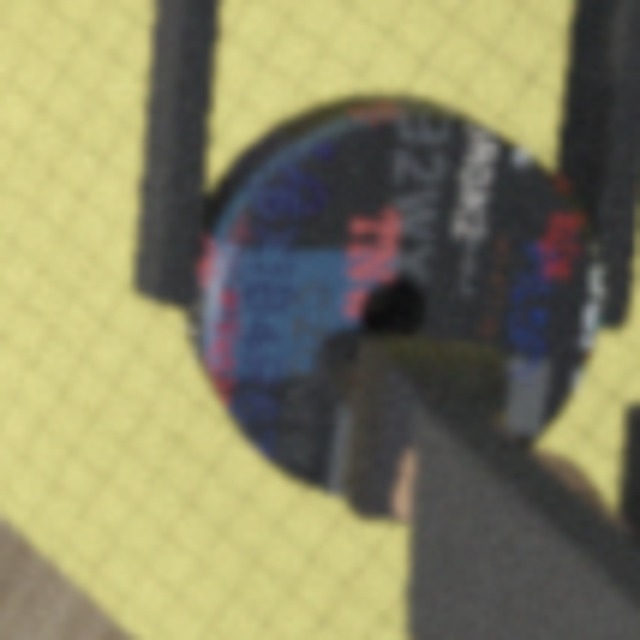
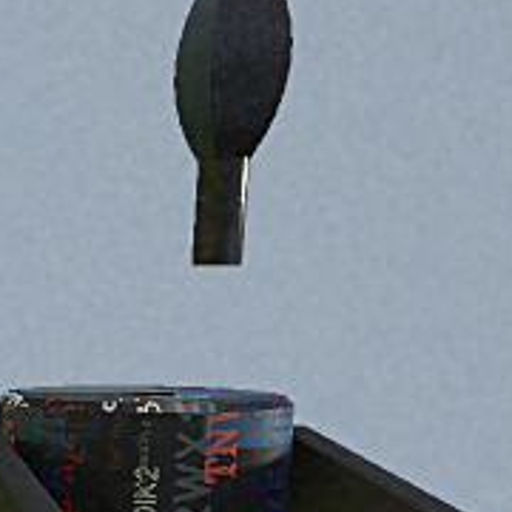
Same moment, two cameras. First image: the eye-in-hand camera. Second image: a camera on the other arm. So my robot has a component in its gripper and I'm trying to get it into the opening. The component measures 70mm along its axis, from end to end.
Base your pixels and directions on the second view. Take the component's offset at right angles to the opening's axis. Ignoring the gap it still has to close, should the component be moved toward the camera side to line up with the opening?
Yes
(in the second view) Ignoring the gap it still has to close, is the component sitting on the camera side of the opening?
No
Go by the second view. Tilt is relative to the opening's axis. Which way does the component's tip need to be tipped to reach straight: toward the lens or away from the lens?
Toward the lens, by 2°.
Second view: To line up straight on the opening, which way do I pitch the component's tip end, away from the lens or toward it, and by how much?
Toward the lens, 2°
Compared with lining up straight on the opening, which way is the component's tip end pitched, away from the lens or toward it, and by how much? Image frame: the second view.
Away from the lens, 2°
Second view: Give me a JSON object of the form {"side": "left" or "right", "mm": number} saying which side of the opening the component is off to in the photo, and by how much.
{"side": "right", "mm": 7.4}
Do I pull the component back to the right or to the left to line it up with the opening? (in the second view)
left
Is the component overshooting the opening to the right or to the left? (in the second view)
right
